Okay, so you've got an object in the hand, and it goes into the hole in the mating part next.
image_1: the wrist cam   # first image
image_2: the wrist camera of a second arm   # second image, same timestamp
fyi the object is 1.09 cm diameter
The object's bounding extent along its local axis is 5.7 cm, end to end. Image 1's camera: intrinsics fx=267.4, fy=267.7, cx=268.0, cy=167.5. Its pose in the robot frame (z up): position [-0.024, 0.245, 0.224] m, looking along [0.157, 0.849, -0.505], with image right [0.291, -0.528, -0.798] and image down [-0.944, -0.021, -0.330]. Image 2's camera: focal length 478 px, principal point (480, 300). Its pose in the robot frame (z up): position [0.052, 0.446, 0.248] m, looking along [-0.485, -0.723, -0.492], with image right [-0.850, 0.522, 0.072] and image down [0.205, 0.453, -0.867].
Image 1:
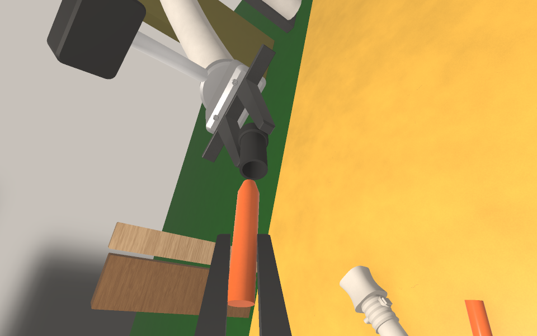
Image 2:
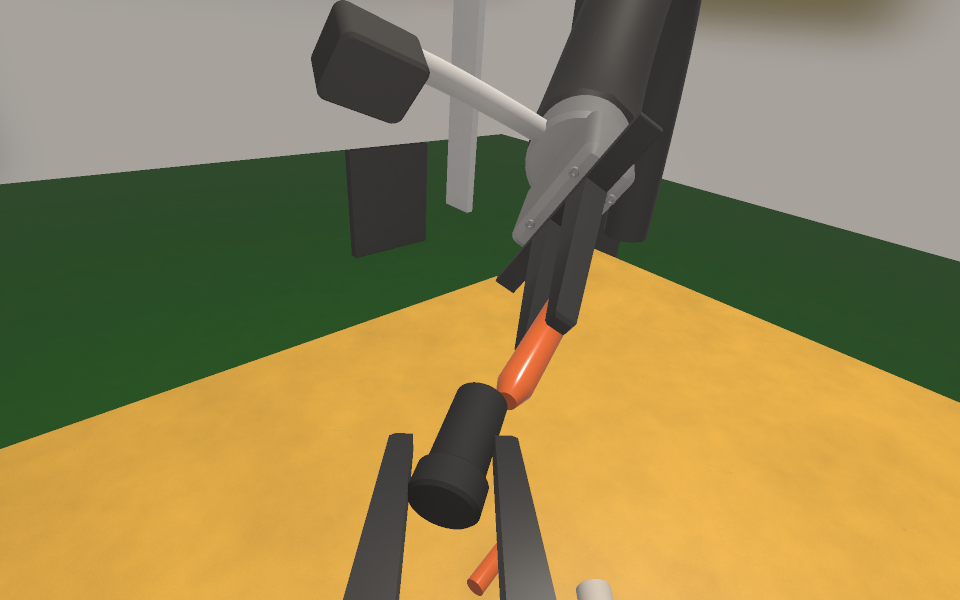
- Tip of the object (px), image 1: (249, 183)
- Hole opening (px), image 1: (253, 169)
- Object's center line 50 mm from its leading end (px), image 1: (241, 284)
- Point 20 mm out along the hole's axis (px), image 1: (253, 199)
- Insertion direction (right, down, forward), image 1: [-0.05, -0.66, 0.75]
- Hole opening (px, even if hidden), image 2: (481, 402)
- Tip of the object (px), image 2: (505, 401)
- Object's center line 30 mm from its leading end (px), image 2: (541, 340)
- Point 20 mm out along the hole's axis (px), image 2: (499, 354)
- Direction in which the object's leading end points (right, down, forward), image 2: [-0.42, 0.49, -0.76]
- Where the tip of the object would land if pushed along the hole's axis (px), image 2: (502, 410)
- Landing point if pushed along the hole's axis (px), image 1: (249, 178)

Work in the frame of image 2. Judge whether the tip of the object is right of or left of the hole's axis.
Right

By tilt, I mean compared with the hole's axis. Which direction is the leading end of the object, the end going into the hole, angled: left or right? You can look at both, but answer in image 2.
left

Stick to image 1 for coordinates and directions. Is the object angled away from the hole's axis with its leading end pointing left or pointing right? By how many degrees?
Right, 3°
